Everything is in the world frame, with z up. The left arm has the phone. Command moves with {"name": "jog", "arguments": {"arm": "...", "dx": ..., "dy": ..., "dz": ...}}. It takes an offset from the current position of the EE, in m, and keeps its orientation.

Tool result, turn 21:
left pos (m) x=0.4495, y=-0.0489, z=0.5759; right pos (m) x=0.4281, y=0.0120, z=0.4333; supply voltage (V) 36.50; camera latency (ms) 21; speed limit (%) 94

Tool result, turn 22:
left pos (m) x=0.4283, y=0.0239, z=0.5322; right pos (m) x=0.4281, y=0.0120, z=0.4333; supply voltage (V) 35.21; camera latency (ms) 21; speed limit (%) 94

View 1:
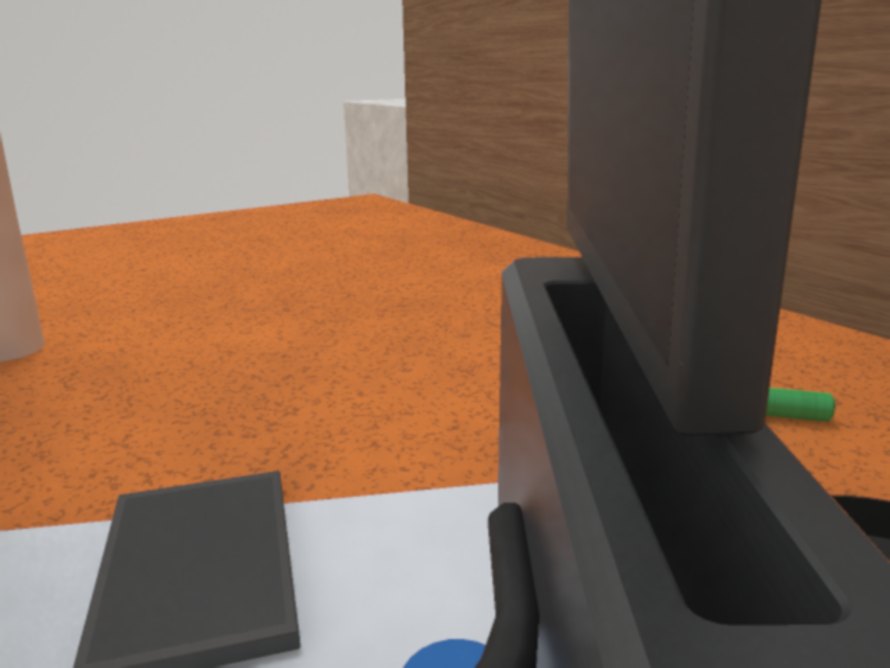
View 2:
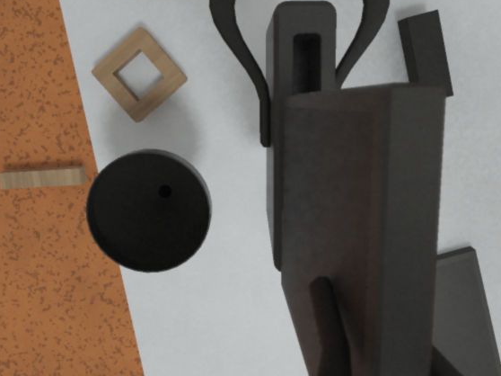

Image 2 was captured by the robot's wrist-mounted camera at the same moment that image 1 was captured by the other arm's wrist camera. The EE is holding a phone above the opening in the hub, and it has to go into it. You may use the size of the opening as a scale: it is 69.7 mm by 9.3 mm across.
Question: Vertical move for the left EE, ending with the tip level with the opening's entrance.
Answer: {"name": "jog", "arguments": {"arm": "left", "dx": 0.0000, "dy": 0.0000, "dz": -0.0020}}

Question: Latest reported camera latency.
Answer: 21 ms

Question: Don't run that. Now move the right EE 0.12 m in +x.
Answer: {"name": "jog", "arguments": {"arm": "right", "dx": 0.1200, "dy": 0.0000, "dz": 0.0000}}
